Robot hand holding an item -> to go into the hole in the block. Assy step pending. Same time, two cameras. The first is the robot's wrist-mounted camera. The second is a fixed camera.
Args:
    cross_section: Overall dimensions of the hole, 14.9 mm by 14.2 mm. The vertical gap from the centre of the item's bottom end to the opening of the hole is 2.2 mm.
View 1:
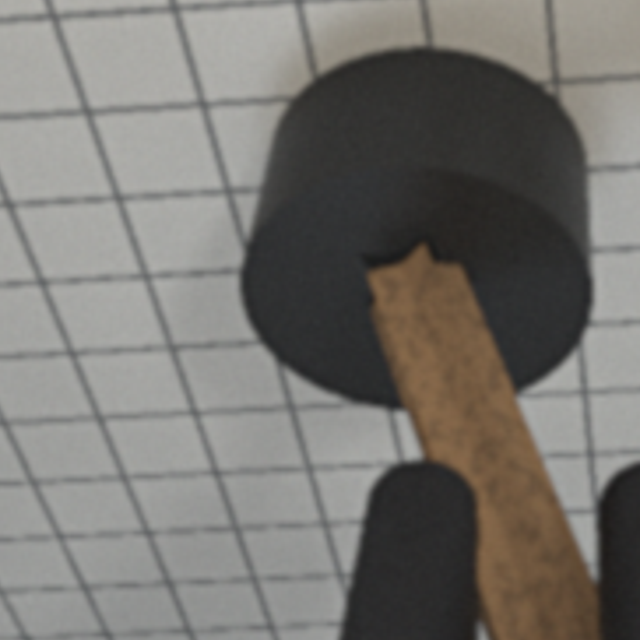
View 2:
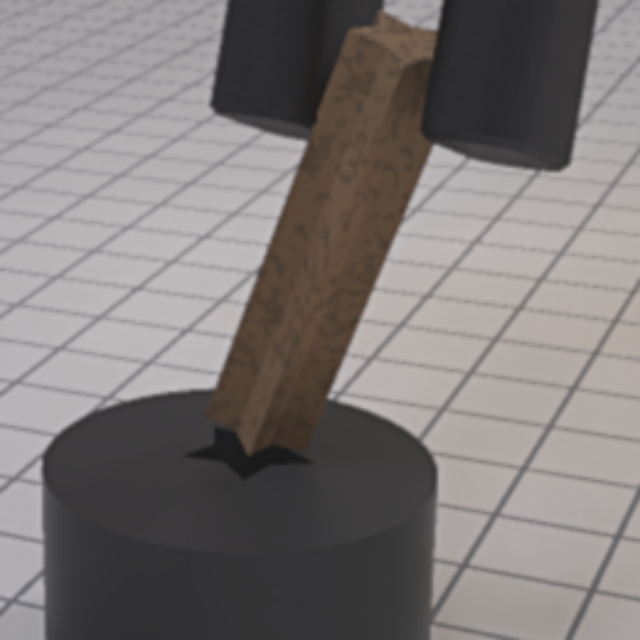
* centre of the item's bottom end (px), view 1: x=409, y=279
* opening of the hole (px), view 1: x=414, y=278
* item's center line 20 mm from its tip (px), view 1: x=463, y=416
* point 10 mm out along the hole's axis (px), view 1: x=407, y=342
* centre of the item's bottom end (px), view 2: x=256, y=425
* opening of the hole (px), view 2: x=249, y=450
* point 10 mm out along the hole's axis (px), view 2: x=250, y=367
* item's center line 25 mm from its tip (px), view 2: x=328, y=245
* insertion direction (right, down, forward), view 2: [0.03, 0.94, 0.33]
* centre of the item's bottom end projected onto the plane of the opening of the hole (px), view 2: x=256, y=443
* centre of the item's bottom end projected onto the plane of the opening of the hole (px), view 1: x=411, y=265
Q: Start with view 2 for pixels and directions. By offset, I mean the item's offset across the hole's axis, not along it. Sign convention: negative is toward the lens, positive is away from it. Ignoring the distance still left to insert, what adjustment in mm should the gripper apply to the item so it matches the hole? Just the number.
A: -2
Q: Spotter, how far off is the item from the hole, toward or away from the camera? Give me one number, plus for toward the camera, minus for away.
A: -2 mm
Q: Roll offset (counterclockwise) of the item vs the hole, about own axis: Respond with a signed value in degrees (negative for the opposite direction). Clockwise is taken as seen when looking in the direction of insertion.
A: -3
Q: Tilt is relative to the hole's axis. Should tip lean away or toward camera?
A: toward
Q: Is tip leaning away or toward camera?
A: away
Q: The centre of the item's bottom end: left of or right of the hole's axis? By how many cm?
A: 0.1 cm right
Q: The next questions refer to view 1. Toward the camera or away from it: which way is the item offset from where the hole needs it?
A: Toward
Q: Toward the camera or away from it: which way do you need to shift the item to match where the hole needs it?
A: Away
